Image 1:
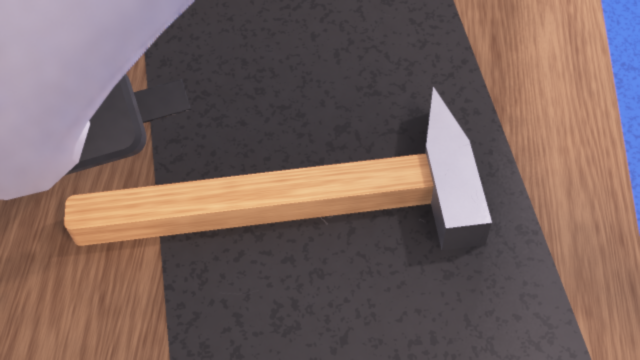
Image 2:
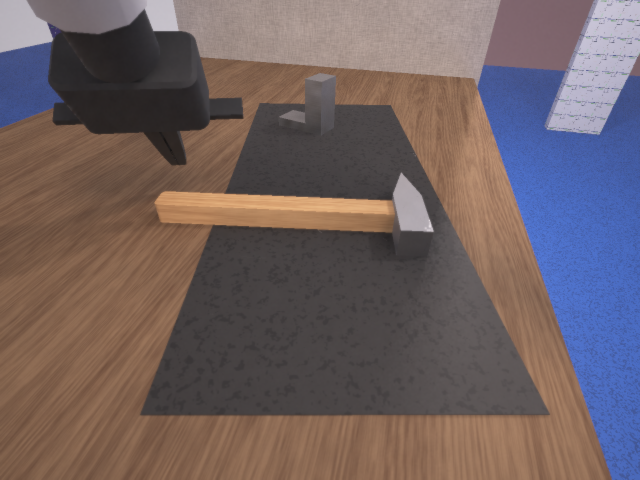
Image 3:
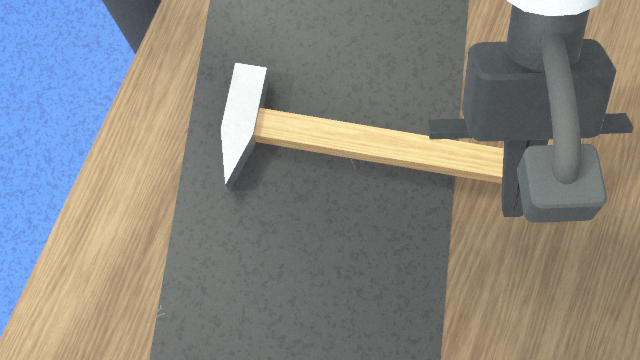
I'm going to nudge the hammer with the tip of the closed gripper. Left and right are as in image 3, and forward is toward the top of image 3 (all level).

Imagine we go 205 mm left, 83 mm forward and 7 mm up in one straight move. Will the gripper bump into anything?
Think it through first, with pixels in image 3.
Path of the gripper's tip: (512, 215) to (236, 107)
Height above the table: 32 mm to 39 mm
Nothing is in the way.
Answer: No.
